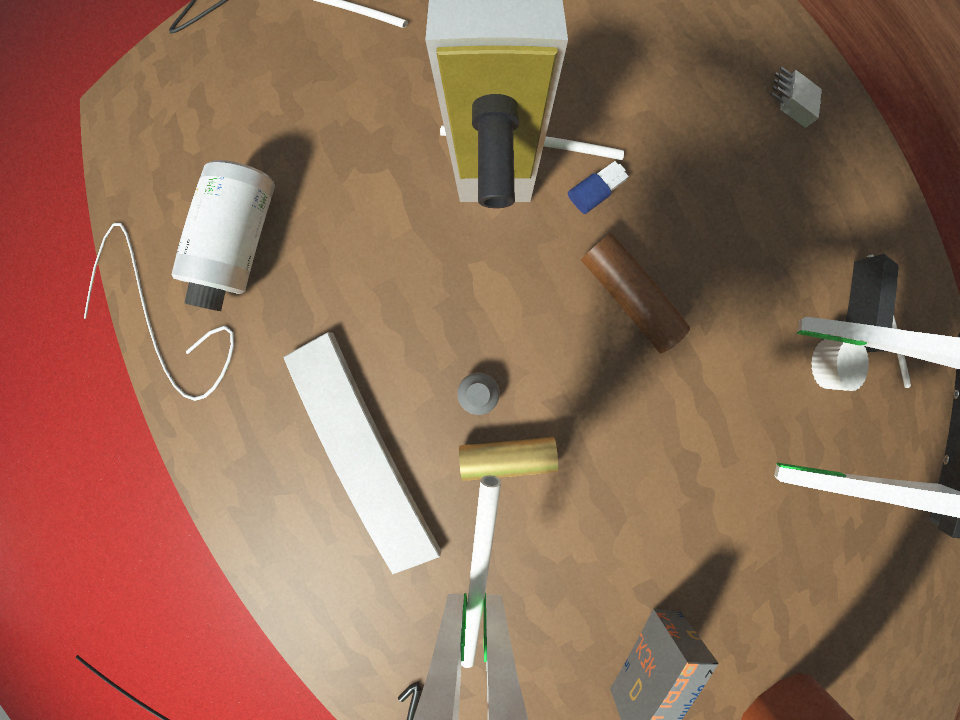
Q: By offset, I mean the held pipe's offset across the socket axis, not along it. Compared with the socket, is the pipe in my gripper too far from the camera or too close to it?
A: It's too close to the camera.
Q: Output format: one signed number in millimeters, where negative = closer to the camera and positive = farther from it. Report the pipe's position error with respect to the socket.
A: -2.5
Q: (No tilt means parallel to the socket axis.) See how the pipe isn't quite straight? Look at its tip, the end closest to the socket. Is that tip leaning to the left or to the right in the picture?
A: Right
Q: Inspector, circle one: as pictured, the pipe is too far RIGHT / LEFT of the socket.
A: Left
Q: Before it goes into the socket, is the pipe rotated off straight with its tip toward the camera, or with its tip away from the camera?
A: It's rotated with its tip toward the camera.
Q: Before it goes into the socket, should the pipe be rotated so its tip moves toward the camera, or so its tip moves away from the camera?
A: It should be rotated so its tip moves away from the camera.
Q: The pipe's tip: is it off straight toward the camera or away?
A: Toward, by 20.1°.
